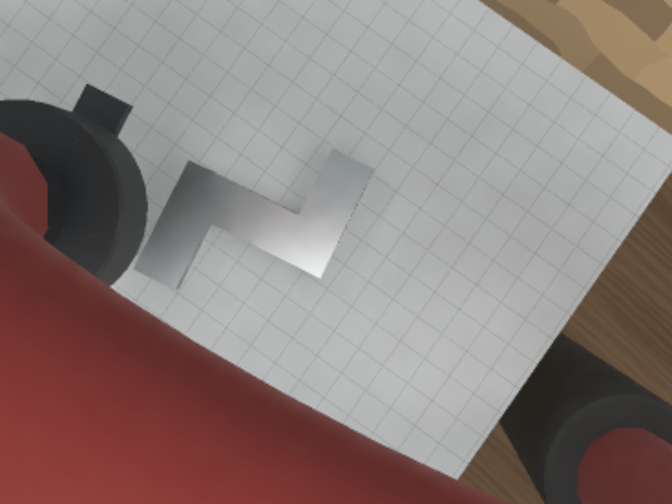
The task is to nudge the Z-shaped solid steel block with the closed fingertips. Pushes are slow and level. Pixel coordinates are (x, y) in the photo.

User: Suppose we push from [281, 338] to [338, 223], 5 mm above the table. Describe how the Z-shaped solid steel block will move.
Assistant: It slides, and turns counterclockwise by about 25° (seen from above).
